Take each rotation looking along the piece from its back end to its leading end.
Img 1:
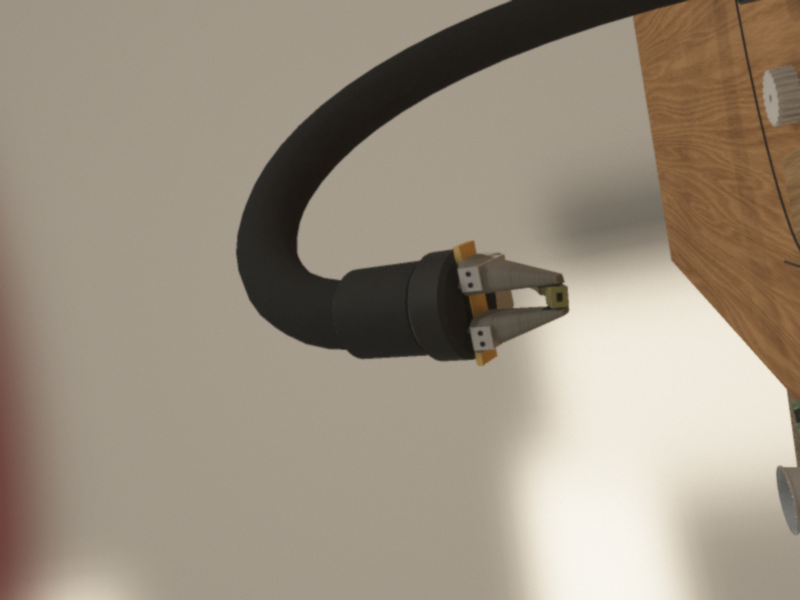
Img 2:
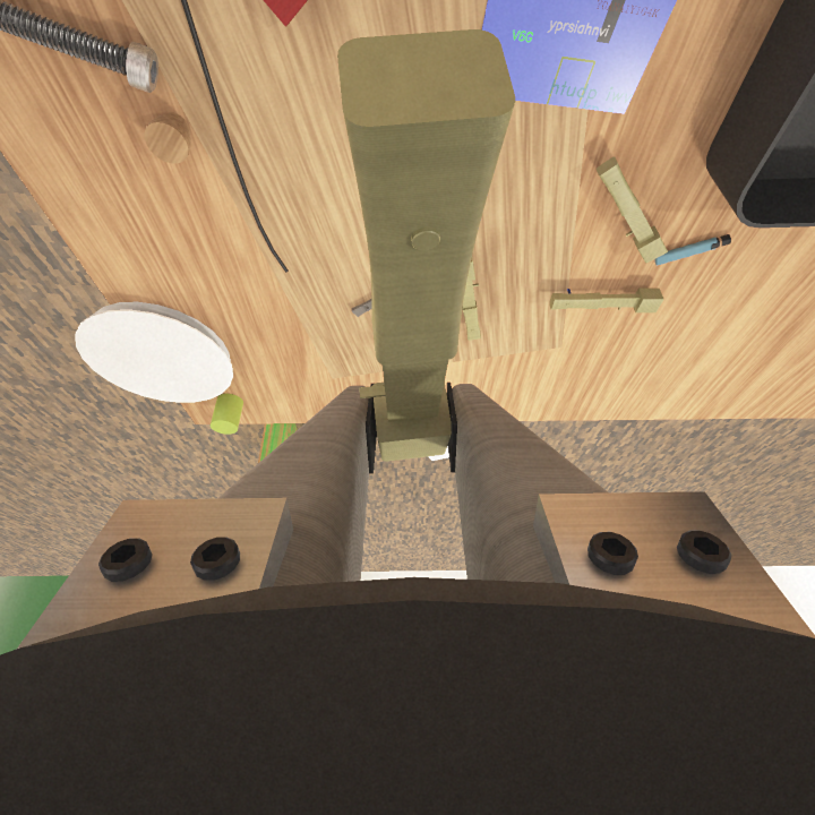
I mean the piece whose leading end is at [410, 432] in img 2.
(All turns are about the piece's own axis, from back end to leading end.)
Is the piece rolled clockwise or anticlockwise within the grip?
Anticlockwise

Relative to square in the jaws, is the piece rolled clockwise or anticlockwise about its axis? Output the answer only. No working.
Anticlockwise
